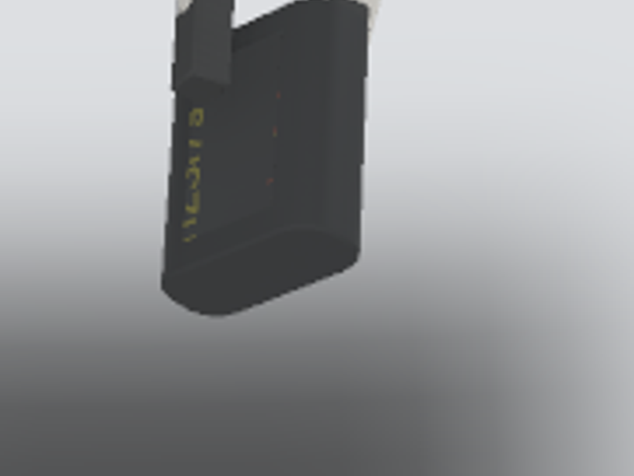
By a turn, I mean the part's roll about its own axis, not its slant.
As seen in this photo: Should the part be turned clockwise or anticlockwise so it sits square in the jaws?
anticlockwise
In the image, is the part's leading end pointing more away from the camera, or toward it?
toward
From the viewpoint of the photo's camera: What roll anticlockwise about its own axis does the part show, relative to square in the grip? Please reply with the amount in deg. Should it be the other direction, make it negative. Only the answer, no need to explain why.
-18
